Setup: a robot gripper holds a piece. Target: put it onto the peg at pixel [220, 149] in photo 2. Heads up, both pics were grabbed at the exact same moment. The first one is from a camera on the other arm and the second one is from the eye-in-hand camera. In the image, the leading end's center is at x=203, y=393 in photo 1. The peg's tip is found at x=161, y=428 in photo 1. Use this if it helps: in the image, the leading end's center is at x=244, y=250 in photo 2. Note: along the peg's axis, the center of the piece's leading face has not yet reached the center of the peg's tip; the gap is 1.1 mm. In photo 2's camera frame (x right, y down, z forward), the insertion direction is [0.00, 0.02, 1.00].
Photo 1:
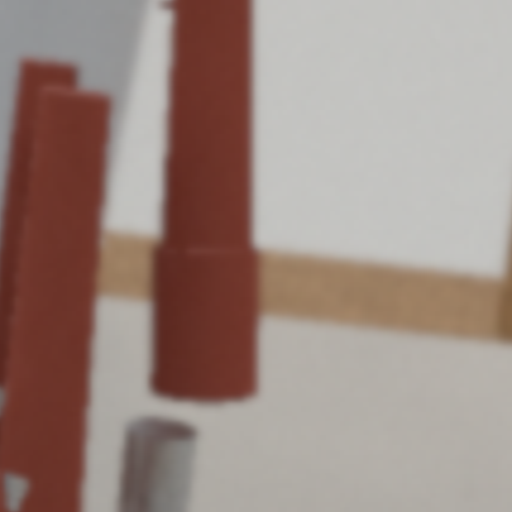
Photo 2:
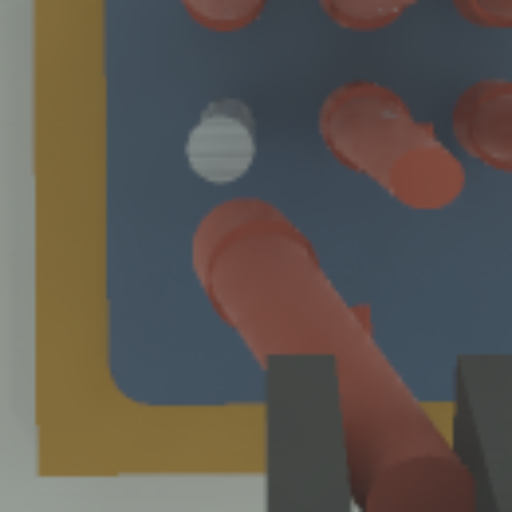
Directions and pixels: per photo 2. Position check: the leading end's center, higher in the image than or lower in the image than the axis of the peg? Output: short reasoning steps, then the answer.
Leading end at x=244, y=250, peg at x=220, y=149
Gap along the axis ≈ 1.1 mm
Pushed straight on, it lands at x=244, y=248
Its miss has a component of 99.2 px toward the bottom of the picture
Scale that way ≈ 8.06 px/mm
Offset = 99.2 / 8.06 = 12.3 mm
Answer: Lower
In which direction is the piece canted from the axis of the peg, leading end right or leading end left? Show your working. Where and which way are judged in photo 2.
Leading end at x=244, y=250
50 mm back along its center line: x=312, y=347
If it were straight, that would be at x=240, y=332
The difference has a component of 72.0 px right
At about 11.11 px/mm, that's 72.0 / 11.11 = 6.5 mm
Its rear end leans asin(6.5 / 50) = 7° that way, so its leading end points left
Answer: Left
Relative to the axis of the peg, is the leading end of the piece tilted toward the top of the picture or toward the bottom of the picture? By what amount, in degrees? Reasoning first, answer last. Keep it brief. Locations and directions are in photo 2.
Leading end at x=244, y=250
50 mm back along its center line: x=312, y=347
If it were straight, that would be at x=240, y=332
The difference has a component of 16.2 px toward the bottom of the picture
At about 11.16 px/mm, that's 16.2 / 11.16 = 1.5 mm
Its rear end leans asin(1.5 / 50) = 2° that way, so its leading end points toward the top of the picture
Answer: Up, 2°
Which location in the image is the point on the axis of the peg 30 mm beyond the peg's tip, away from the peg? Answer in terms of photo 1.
x=191, y=165
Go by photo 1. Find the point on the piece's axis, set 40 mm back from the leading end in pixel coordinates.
x=211, y=56
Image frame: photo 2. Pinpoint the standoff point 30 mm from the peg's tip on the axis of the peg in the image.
x=214, y=172
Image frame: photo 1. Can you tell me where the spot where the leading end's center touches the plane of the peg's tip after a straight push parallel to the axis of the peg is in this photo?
x=202, y=402
